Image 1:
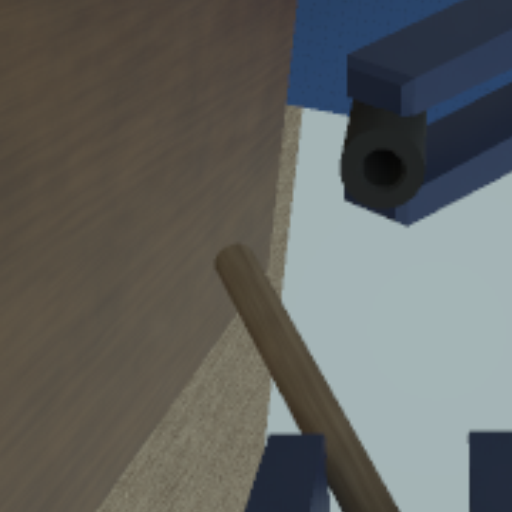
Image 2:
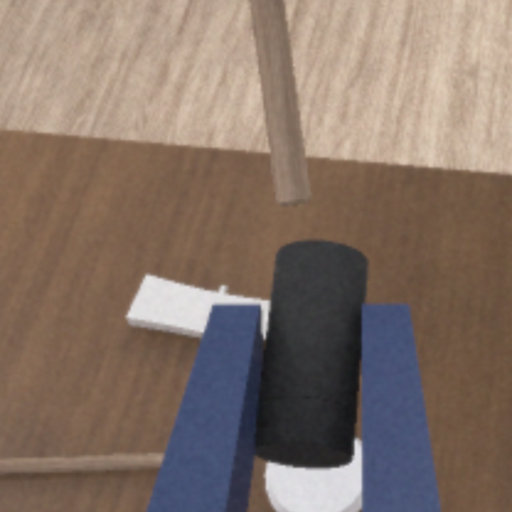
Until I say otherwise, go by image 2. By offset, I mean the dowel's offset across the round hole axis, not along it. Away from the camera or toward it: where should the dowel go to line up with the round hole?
Toward it
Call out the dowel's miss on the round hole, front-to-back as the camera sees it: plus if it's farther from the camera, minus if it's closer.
+17.9 mm
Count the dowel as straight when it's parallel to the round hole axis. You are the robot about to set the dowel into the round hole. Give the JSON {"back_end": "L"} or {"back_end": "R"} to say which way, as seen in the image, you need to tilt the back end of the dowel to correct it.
{"back_end": "R"}
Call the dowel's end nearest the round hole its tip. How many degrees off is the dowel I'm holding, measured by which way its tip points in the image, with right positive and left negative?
14°
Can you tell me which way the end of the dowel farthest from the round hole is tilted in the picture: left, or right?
Left
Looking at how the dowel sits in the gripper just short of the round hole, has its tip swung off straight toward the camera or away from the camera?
Its tip has swung 26° away from the camera.
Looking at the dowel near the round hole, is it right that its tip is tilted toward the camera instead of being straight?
No
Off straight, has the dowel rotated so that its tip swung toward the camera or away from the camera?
Away from the camera
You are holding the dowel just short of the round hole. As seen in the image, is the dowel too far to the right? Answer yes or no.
No
